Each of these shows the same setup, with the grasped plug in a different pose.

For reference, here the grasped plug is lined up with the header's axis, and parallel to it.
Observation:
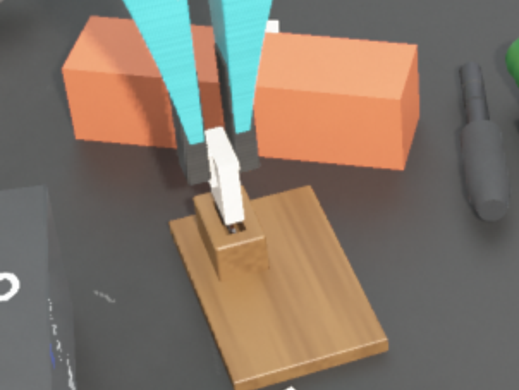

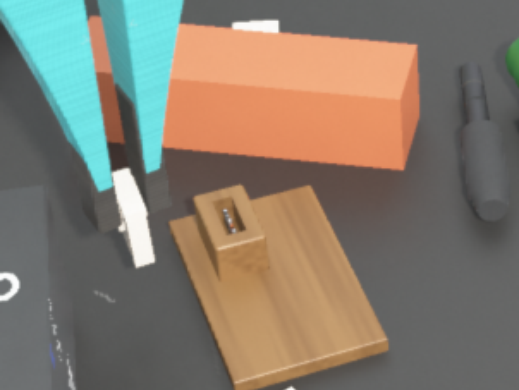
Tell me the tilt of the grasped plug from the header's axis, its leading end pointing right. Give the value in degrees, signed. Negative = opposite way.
0.9
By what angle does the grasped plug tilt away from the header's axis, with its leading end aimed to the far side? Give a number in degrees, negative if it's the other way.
5.6
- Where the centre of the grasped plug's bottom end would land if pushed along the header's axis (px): (140, 257)
